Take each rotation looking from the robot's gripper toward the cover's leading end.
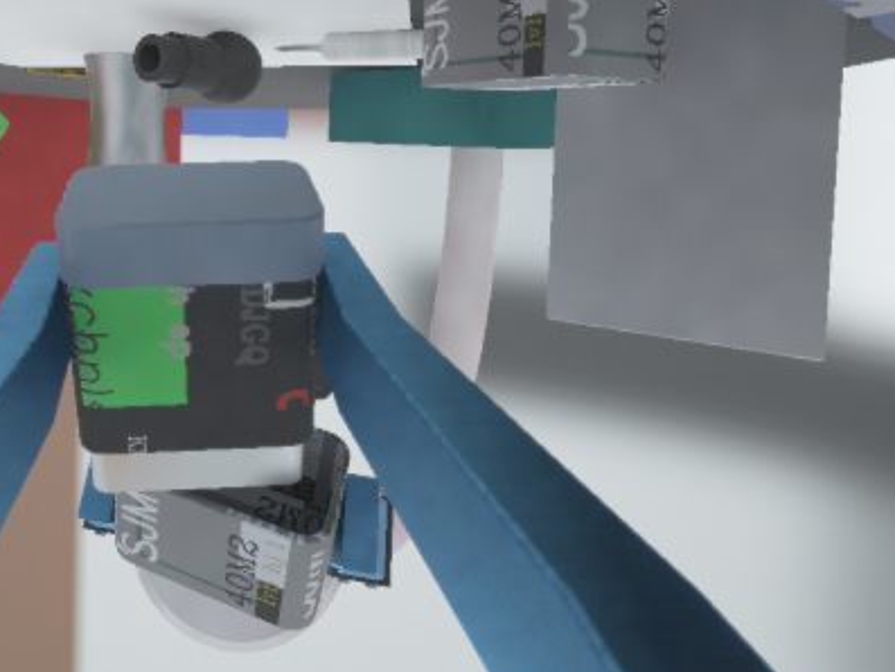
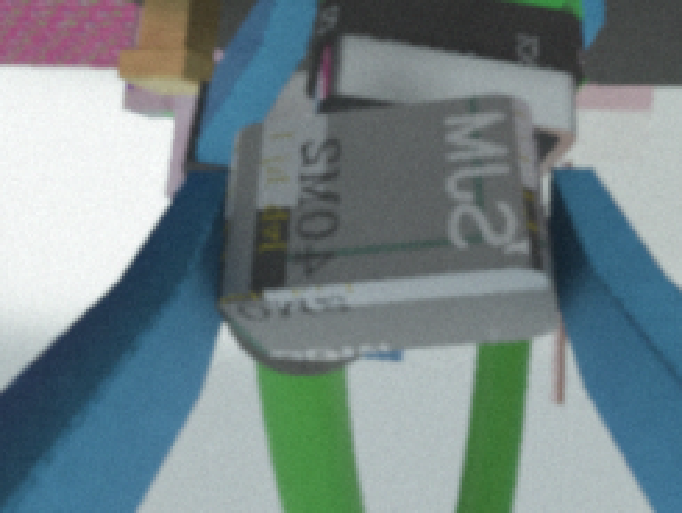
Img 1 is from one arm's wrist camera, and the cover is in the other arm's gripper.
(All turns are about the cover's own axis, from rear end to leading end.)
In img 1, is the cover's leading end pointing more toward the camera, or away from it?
Toward

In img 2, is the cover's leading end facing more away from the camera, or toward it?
Away

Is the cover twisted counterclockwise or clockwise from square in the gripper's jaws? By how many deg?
Counterclockwise, 12°
